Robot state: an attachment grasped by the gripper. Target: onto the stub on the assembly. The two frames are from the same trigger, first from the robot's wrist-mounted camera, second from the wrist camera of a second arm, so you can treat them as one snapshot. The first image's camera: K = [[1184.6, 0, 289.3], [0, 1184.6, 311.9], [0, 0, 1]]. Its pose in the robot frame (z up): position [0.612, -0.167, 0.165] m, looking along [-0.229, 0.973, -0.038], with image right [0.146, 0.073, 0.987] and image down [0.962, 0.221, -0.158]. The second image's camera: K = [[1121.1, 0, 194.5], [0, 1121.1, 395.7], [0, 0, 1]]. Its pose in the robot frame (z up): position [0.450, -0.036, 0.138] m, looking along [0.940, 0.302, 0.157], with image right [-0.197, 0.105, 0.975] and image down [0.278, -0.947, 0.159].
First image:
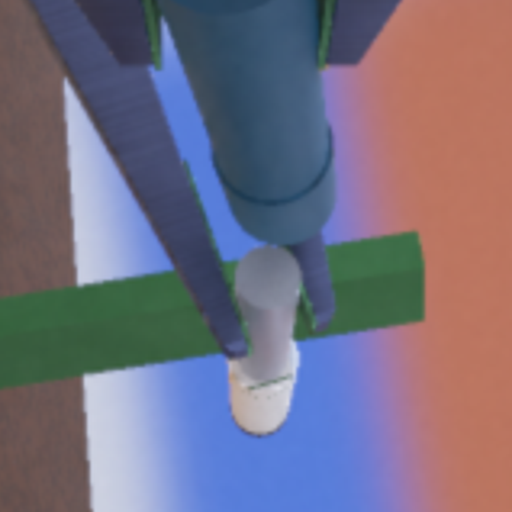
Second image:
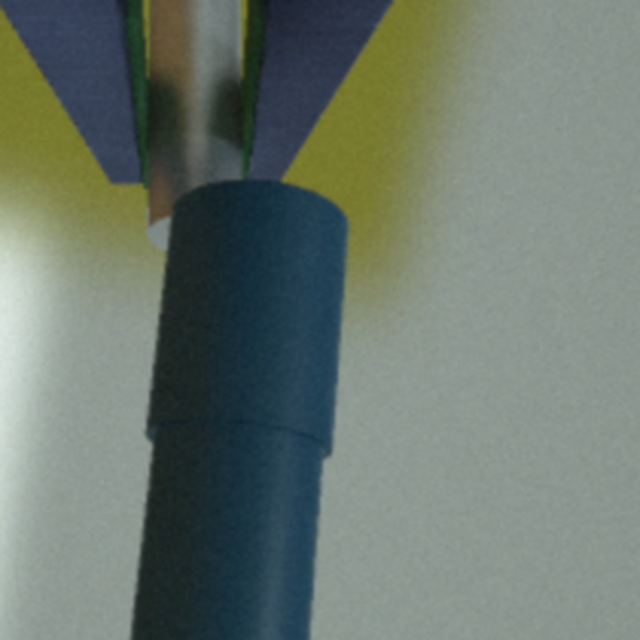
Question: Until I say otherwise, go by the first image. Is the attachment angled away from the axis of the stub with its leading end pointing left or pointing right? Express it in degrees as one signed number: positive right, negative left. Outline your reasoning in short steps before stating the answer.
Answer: Leading end at (282, 193)
50 mm back along its center line: (255, 72)
If it were straight, that would be at (294, 55)
The difference has a component of 37.4 px left
At about 8.28 px/mm, that's 37.4 / 8.28 = 4.5 mm
Its back end leans asin(4.5 / 50) = 5° that way, so its leading end points right
Answer: 5

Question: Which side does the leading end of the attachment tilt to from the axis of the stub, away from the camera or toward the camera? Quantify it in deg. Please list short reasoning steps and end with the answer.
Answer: Leading end at (282, 193)
50 mm back along its center line: (255, 72)
If it were straight, that would be at (294, 55)
The difference has a component of 20.0 px toward the camera
At about 7.63 px/mm, that's 20.0 / 7.63 = 2.6 mm
Its back end leans asin(2.6 / 50) = 3° that way, so its leading end points away from the camera
Answer: Away, 3°

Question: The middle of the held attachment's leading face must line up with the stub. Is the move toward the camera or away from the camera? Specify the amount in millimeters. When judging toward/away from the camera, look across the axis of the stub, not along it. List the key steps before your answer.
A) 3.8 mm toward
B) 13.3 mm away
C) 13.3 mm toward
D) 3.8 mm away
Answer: The first image: leading end at (282, 193), stub at (268, 276)
The second image: leading end at (259, 218), stub at (195, 235)
Let g be the gap along the axis, d the offset away from the first image's camera, and s the offset to the right in the first image
s ≈ 1.2 mm
In the first image it looks 13.7 mm out along the axis: 0.27 g + 0.96 d - 0.01 s = 13.7
In the second image it looks -1.6 mm out along the axis: 0.91 g - 0.38 d + 0.17 s = -1.6
Solving: g = 3.6 mm, d = 13.3 mm
Answer: C
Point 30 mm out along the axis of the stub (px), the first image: (272, 218)
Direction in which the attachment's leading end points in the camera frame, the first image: [0.06, 0.19, 0.98]
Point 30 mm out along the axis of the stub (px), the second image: (195, 502)
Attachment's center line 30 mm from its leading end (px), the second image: (231, 514)
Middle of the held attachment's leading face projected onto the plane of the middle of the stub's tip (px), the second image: (259, 186)
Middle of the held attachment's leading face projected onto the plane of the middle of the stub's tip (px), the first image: (281, 200)

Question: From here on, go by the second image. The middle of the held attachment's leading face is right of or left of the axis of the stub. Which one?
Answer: Right
